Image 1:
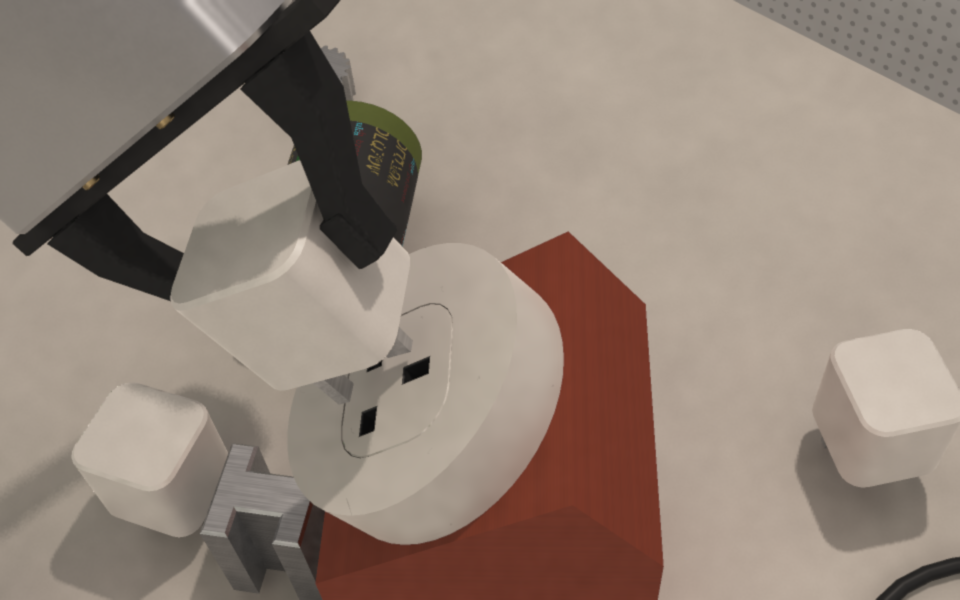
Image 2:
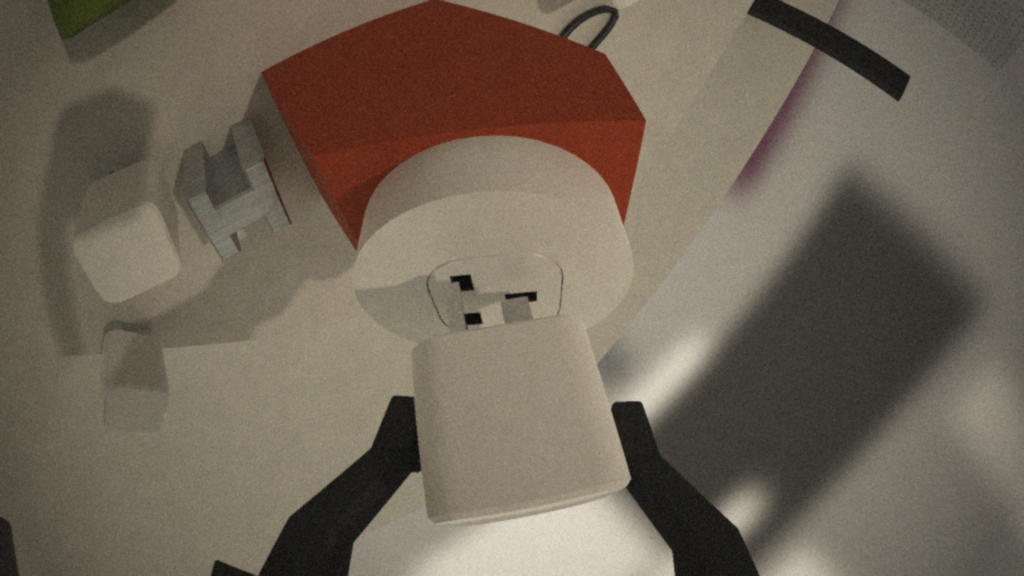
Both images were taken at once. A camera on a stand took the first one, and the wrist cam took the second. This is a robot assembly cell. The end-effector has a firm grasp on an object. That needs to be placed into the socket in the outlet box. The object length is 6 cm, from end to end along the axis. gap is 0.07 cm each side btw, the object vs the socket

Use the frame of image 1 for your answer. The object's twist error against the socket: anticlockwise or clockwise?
The twist error is clockwise.

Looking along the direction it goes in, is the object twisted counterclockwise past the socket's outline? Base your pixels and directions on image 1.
No.

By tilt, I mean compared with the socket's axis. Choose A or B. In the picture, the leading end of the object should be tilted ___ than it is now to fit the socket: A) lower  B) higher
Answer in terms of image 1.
B

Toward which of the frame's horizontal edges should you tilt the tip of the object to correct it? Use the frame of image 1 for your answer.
Toward the top edge

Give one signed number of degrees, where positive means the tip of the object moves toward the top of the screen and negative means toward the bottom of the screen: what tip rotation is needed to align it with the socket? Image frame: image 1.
6

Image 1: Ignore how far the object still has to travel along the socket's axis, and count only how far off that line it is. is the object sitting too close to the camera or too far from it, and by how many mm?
too far from the camera, 6 mm

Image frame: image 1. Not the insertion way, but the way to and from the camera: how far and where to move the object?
6 mm closer to the camera

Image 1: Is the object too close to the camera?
No.

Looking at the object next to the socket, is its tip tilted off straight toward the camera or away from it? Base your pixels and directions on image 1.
Its tip is tilted off away from the camera.

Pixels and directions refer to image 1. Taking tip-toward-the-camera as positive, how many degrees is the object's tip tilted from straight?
-3 degrees

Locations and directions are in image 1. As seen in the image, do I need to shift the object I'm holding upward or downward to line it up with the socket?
downward

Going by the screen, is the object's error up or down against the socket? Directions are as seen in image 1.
The error is up on the screen.

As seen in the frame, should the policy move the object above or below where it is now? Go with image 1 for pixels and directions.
Below
